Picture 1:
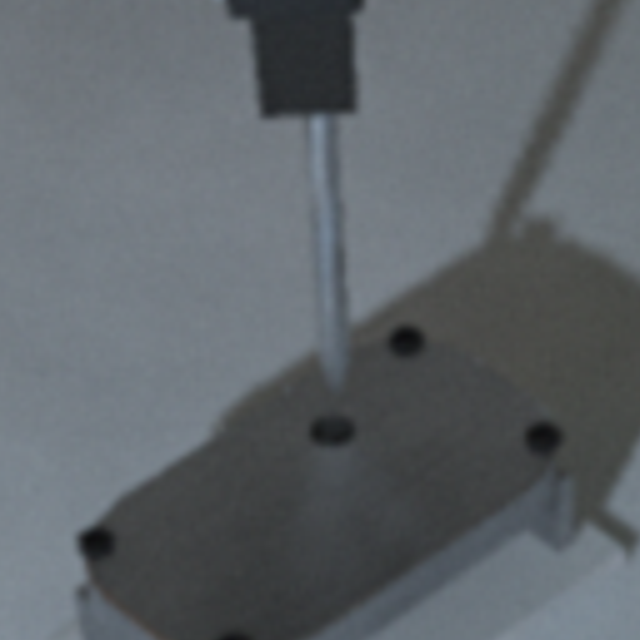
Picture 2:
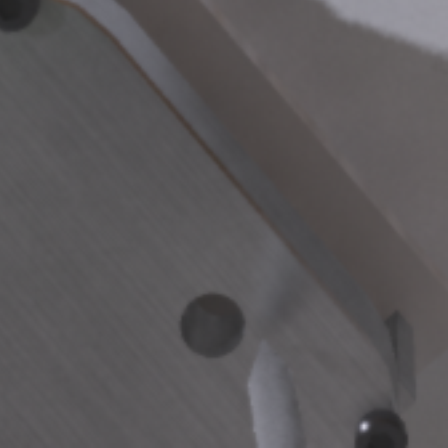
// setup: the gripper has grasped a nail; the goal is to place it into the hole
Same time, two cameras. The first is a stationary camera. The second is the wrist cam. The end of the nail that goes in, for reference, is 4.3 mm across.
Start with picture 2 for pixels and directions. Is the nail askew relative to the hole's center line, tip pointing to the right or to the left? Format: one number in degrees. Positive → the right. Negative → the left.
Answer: -11
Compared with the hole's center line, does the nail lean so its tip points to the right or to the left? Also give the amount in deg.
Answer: Left, 11 degrees
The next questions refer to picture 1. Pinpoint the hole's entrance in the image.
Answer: (332, 431)
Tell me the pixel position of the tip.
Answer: (337, 397)
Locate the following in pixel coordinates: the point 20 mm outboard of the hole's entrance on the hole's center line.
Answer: (322, 327)
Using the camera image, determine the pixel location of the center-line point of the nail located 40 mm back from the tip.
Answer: (322, 149)
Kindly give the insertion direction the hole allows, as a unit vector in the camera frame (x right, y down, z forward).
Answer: [0.00, 0.64, 0.77]
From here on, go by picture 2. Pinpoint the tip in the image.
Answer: (263, 343)
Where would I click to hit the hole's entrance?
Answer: (212, 325)
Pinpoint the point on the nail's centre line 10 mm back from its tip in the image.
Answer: (275, 405)
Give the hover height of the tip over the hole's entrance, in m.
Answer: 0.001 m
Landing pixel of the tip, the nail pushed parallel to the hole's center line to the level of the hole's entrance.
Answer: (265, 335)
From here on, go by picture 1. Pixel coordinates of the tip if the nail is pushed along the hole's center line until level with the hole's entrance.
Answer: (337, 404)
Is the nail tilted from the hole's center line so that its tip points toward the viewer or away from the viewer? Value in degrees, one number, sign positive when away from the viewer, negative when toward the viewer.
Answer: -11
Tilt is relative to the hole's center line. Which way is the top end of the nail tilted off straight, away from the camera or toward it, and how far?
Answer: Away from the camera, 11 degrees
